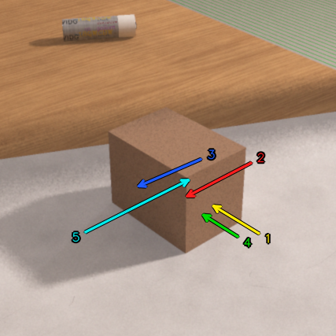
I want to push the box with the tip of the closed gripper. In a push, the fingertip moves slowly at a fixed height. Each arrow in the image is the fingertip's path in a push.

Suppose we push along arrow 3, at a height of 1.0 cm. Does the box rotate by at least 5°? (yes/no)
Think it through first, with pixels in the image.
The push goes from [200, 159] to [138, 186].
In the image, it goes mostly left.
The center of mass is at [175, 176]. Projected to the push's height, it's at [175, 198].
The push's line passes above the center of mass.
Pushing left, above the center of mass, turns it counterclockwise.
Answer: yes
